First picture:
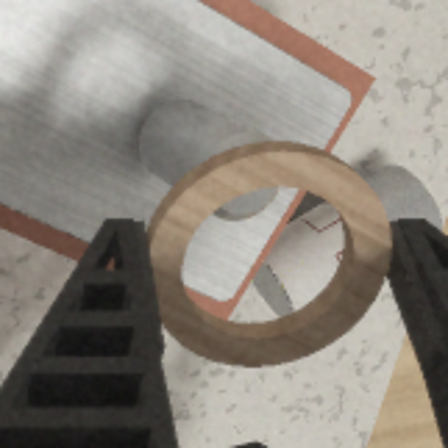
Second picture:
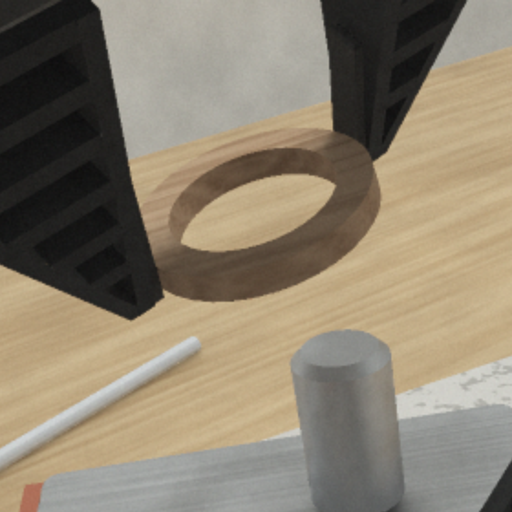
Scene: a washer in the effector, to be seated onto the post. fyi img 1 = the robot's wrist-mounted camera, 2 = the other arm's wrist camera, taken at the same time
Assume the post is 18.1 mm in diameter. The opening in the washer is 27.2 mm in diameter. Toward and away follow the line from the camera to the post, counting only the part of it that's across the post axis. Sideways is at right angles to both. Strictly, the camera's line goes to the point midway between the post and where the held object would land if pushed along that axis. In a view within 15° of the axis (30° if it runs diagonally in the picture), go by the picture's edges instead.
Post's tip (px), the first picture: [247, 180]
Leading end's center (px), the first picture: [259, 251]
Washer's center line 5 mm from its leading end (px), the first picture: [267, 265]
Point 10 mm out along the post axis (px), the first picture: [274, 195]
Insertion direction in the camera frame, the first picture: [-0.25, -0.37, 0.89]
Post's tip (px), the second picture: [339, 347]
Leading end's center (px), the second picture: [262, 223]
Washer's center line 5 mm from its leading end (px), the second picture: [252, 197]
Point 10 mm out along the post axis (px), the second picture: [332, 296]
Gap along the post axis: 28.1 mm
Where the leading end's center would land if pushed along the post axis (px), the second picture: [287, 379]
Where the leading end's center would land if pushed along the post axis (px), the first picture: [184, 199]

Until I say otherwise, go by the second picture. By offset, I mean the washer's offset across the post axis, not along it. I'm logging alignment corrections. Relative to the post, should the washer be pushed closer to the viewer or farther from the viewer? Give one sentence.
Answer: It should be pushed farther from the viewer.

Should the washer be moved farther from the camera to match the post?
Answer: Yes

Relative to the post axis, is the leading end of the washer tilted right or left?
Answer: Right

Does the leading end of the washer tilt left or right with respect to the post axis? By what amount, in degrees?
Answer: Right, 10°

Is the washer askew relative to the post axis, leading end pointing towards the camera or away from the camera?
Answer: Away

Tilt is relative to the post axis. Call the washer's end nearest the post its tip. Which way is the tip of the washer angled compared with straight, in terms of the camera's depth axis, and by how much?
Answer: Away from the camera, 11°

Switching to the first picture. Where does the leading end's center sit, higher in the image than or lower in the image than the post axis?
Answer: Lower

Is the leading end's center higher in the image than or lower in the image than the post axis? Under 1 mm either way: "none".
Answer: Lower
